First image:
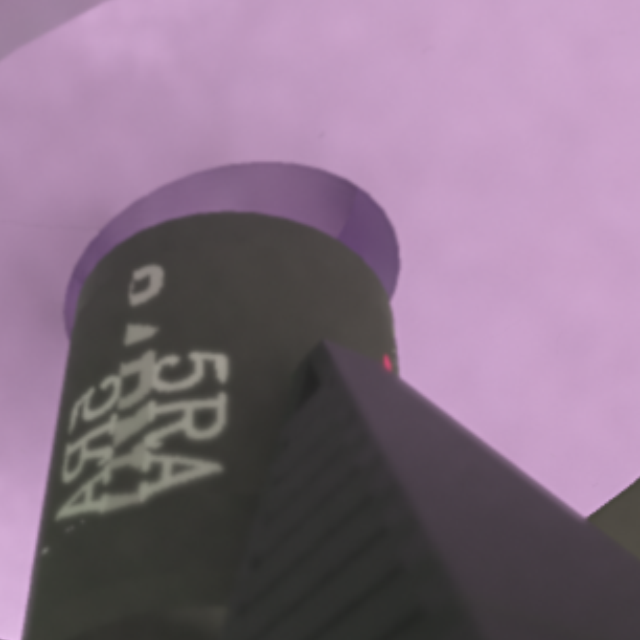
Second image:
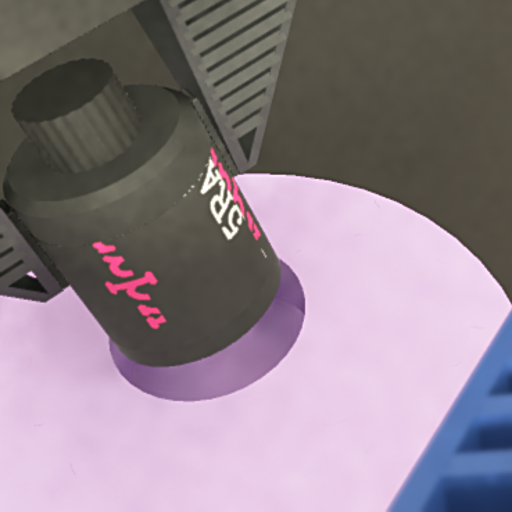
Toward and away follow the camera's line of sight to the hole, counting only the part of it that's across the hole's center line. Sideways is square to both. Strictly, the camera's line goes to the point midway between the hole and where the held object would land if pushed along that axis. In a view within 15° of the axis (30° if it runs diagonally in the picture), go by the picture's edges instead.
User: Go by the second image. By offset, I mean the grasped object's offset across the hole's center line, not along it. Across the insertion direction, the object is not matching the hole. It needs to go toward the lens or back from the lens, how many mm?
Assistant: Toward the lens, 1.2 mm.
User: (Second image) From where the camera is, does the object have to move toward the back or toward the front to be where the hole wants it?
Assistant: front
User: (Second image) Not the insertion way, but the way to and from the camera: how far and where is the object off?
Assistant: 1.2 mm too far from the camera
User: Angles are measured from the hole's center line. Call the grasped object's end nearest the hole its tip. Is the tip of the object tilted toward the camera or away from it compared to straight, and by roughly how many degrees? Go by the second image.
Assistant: Toward the camera, 11°
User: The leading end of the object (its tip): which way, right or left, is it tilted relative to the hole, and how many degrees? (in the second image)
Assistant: Right, 8°
